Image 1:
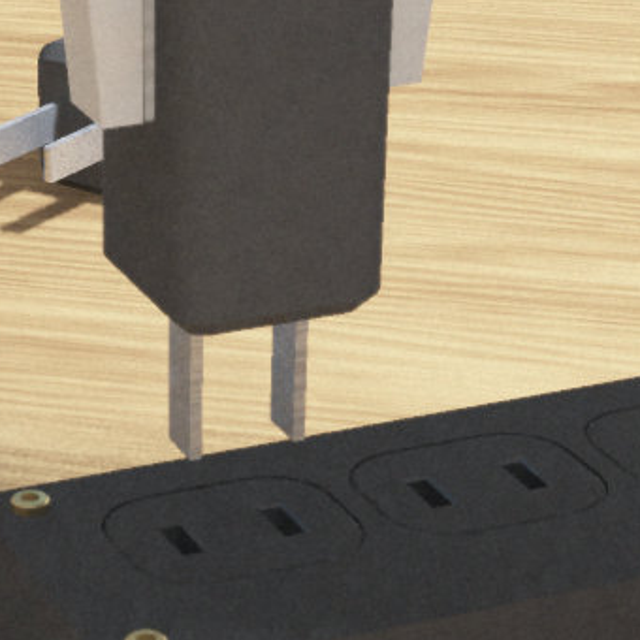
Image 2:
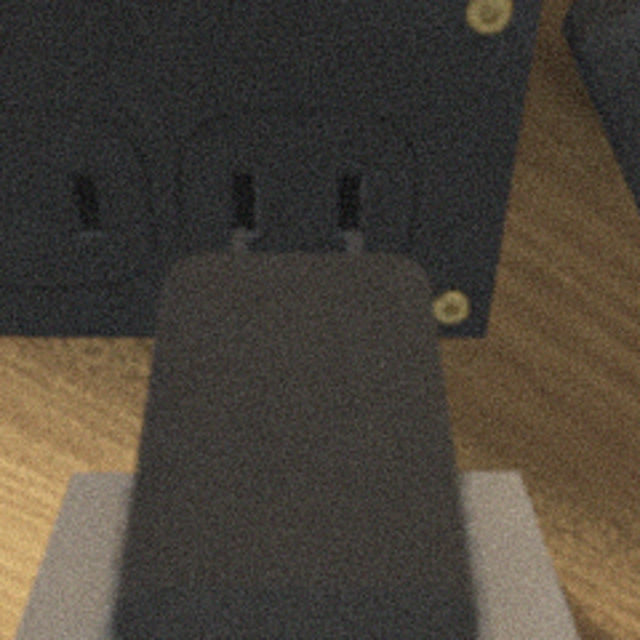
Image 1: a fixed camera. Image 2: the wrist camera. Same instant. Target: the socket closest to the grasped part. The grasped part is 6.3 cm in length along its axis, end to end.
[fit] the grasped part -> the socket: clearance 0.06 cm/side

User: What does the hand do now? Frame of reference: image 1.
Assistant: It's lined up and straight, so slide it straight in.
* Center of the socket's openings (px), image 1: (232, 528)
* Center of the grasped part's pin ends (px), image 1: (236, 441)
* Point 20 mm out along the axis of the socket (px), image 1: (235, 371)
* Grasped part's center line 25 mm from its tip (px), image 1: (240, 237)
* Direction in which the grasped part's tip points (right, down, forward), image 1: [0.02, 0.88, 0.47]
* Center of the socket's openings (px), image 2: (297, 206)
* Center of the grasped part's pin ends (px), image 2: (297, 253)
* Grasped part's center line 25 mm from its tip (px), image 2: (296, 394)
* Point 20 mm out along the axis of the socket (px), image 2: (297, 301)
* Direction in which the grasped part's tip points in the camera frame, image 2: [0.00, -0.75, 0.66]
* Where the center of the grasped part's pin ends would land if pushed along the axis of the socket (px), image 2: (297, 202)
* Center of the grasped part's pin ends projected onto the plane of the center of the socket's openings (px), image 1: (234, 530)
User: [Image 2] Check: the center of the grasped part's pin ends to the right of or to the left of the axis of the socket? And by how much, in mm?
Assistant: 0 mm
